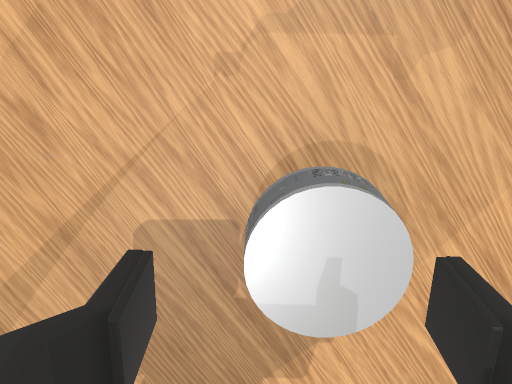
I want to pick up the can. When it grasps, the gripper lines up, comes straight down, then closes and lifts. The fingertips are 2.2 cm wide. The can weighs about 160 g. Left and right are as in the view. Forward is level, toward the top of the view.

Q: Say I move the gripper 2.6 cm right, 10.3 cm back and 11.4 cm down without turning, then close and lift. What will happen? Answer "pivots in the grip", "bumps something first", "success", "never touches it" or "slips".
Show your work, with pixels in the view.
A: Open fingertips: (256, 338) and (383, 341)
Their height above the table: 1.6 cm
Way in: clear.
Between the pads: nothing. They close 0.5 cm to the side of it.
Answer: never touches it

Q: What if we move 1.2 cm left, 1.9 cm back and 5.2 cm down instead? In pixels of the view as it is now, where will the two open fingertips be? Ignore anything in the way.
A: (156, 258) and (344, 262)

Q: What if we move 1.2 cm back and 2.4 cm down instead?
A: (174, 279) and (398, 284)

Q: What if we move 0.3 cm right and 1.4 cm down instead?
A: (174, 261) and (422, 267)

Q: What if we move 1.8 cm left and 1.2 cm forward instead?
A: (82, 245) and (364, 251)

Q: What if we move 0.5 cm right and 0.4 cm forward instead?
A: (171, 272) and (449, 278)

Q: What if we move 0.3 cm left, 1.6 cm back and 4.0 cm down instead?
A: (174, 266) and (377, 271)
